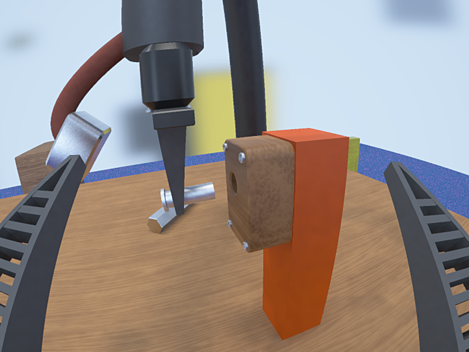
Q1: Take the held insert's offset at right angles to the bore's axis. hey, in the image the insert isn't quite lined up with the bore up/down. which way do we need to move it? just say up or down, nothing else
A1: up
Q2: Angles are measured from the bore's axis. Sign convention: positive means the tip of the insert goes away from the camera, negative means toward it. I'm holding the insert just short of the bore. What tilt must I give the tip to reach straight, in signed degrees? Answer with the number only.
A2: 7.9
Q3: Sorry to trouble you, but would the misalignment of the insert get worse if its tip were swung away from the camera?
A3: No
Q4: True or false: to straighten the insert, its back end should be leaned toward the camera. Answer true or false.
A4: true
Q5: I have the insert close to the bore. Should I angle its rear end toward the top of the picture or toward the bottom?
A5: Top
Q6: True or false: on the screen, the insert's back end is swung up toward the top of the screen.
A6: False
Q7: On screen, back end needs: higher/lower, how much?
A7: Higher, 2.1°
